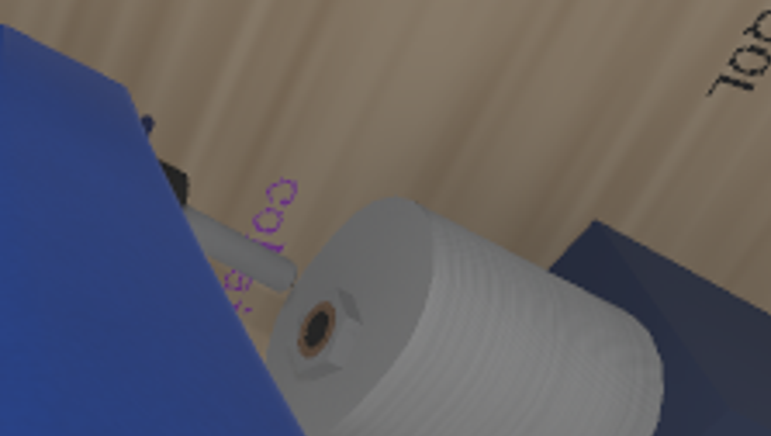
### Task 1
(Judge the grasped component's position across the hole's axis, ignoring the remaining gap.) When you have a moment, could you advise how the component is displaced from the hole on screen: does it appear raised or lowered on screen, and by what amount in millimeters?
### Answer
Raised, 4 mm
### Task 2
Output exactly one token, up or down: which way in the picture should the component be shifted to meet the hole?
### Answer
down
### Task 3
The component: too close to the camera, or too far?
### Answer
Too far
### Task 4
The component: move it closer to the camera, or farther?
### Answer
Closer
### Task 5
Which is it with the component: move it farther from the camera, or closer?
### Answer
Move it closer to the camera, 8 mm.
